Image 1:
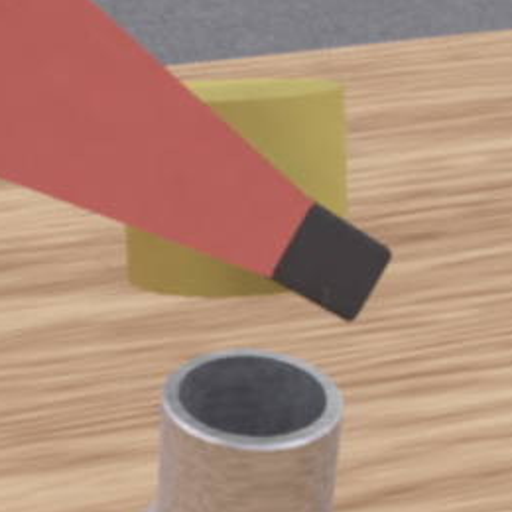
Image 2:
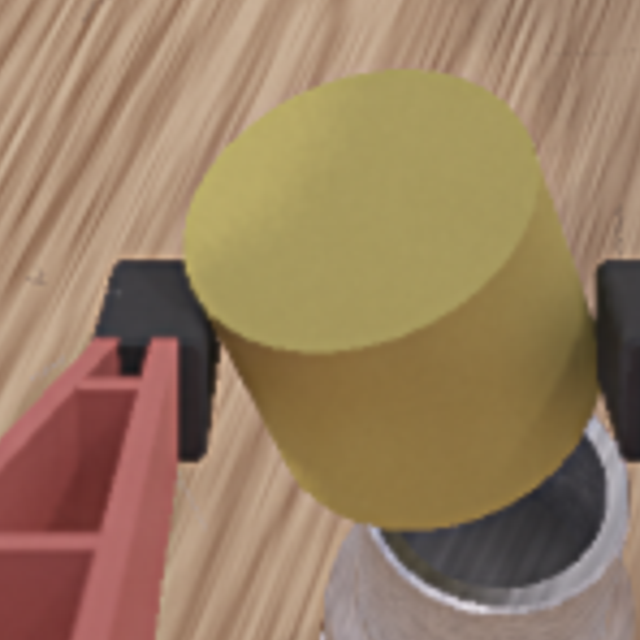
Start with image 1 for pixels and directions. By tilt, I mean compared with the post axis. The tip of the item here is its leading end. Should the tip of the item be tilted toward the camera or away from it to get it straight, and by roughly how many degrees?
Away from the camera, 18°

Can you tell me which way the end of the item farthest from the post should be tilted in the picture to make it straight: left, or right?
Right

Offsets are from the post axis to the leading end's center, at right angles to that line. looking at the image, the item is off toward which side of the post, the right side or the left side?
the left side

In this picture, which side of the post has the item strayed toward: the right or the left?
It has strayed toward the left.

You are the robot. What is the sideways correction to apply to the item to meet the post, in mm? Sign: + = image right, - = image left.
+3 mm

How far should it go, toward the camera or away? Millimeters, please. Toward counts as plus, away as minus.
+5 mm
